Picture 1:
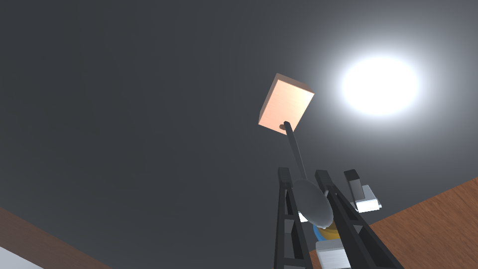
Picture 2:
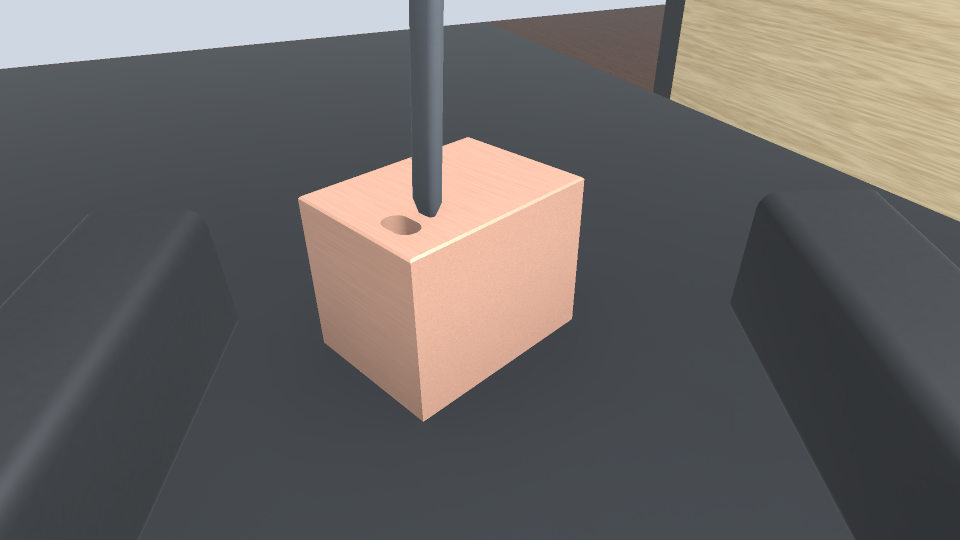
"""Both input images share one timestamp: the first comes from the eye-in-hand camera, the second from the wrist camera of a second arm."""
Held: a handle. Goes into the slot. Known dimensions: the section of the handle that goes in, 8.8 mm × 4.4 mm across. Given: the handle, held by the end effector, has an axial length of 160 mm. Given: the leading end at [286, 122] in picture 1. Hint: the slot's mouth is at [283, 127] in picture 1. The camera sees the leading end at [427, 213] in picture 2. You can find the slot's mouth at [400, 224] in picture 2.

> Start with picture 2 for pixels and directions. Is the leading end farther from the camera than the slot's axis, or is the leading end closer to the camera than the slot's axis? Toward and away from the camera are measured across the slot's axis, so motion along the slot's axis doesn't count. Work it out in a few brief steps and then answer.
Picture 2: leading end at [427, 213], slot at [400, 224]
Picture 1: leading end at [286, 122], slot at [283, 127]
Let g be the gap along the axis, d the offset away from picture 2's camera, and s the offset to the right in picture 2
s ≈ 6.9 mm
In picture 2 it looks 2.5 mm out along the axis: 0.88 g + 0.47 d - 0.01 s = 2.5
In picture 1 it looks -6.3 mm out along the axis: 0.42 g - 0.85 d - 0.31 s = -6.3
Solving: g = 0.2 mm, d = 5.0 mm
Answer: Farther
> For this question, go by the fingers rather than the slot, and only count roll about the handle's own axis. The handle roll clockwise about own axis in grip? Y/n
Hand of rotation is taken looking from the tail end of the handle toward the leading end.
Yes
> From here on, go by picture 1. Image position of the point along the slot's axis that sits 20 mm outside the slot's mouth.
[284, 133]
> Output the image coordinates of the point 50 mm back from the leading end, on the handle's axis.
[291, 139]
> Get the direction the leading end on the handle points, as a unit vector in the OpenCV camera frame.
[0.11, -0.44, 0.89]
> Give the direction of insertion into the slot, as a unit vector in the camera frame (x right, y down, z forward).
[0.16, -0.45, 0.88]
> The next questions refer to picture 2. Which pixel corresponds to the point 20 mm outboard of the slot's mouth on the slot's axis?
[394, 150]
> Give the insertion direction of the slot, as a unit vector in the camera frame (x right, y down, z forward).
[0.01, 0.84, 0.53]
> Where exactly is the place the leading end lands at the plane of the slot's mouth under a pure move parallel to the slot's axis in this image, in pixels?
[427, 214]
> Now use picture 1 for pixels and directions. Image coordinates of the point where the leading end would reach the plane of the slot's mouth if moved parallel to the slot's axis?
[286, 122]
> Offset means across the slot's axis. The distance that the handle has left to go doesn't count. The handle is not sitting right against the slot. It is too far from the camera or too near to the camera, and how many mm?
Too near to the camera, by 7.0 mm.
